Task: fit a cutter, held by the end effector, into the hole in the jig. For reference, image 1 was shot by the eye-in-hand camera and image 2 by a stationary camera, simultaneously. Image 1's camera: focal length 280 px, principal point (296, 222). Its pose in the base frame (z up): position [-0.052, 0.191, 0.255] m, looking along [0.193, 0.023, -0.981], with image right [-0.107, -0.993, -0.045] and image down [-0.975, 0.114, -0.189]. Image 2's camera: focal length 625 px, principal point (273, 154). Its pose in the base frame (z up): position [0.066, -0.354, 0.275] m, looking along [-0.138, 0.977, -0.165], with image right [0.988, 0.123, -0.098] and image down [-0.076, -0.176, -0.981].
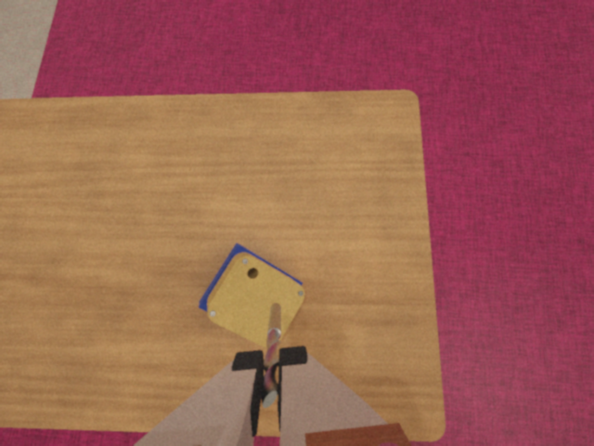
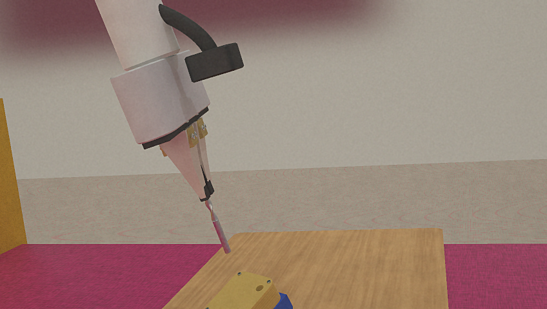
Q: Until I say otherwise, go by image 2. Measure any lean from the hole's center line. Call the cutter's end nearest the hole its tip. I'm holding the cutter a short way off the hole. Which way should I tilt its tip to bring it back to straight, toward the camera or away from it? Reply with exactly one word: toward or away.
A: away
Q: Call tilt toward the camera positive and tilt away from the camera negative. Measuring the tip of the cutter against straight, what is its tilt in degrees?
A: +14°
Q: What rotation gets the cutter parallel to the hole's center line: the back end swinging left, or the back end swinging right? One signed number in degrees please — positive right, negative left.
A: -6
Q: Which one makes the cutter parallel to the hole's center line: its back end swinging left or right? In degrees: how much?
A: 6 degrees left
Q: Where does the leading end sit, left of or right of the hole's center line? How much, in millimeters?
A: 10.3 mm left
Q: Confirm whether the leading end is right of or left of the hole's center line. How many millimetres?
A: 10.3 mm left
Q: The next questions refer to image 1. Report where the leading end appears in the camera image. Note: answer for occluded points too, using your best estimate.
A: (275, 307)
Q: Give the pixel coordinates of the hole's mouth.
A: (252, 273)
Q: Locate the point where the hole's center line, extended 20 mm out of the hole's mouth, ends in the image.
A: (257, 279)
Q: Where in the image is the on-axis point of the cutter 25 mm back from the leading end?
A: (274, 325)
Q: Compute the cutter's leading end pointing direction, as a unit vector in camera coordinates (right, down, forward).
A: [-0.05, -0.05, 1.00]
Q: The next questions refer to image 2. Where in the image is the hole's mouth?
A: (259, 288)
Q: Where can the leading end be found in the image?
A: (228, 252)
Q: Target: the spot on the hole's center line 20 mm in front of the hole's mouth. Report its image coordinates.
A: (251, 273)
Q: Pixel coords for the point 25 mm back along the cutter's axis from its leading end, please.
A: (219, 229)
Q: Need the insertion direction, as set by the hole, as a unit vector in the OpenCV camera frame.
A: [0.38, 0.82, 0.44]
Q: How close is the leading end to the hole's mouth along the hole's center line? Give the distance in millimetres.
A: 54.2 mm
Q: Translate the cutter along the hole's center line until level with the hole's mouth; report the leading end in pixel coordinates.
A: (250, 293)
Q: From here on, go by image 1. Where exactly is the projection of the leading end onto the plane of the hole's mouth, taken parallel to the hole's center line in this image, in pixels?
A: (258, 285)
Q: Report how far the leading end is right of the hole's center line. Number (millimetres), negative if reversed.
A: 4.4
